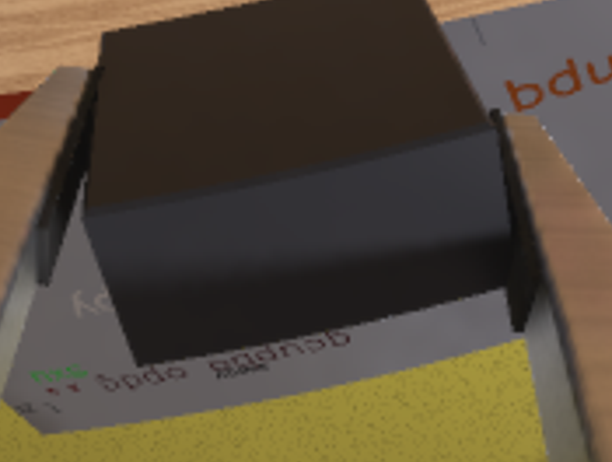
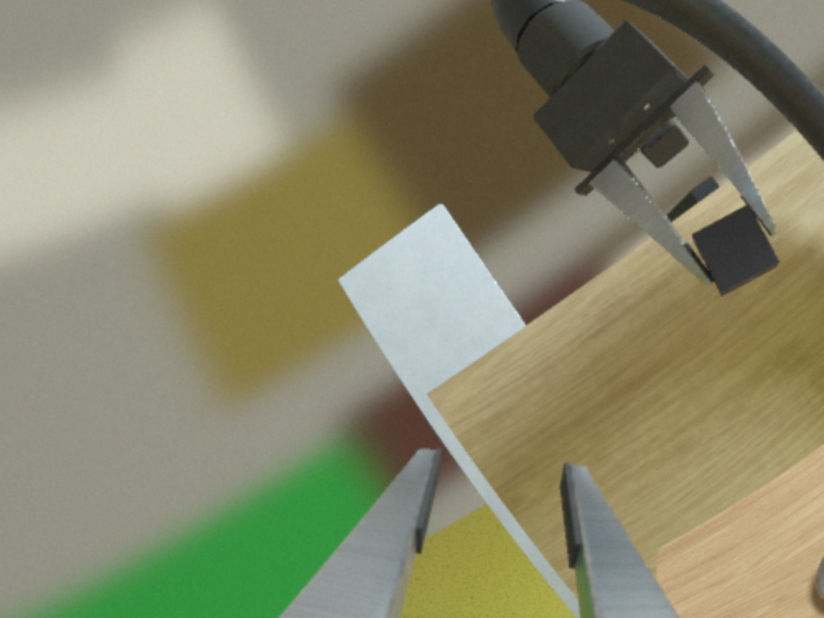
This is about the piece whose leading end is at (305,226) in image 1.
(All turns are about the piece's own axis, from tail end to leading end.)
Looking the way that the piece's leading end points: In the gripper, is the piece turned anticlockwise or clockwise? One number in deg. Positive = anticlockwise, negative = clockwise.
8
